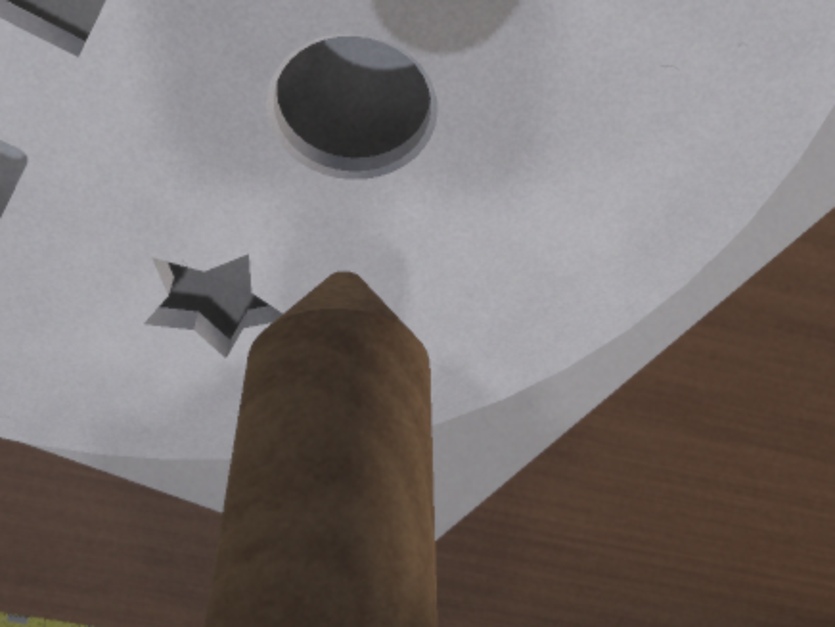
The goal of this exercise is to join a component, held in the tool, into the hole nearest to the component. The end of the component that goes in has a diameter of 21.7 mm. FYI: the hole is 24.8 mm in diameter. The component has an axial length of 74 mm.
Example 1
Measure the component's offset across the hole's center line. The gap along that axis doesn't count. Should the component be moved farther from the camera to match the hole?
No

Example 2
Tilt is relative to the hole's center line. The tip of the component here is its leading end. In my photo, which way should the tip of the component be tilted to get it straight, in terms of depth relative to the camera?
Away from the camera

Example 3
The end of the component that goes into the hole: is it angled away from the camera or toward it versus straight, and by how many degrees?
Toward the camera, 6°

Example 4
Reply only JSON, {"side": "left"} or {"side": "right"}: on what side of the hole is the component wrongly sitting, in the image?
{"side": "right"}

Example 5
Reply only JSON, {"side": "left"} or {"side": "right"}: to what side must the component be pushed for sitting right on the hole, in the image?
{"side": "left"}

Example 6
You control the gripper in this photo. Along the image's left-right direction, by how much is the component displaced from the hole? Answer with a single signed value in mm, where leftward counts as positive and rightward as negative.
-1.1 mm
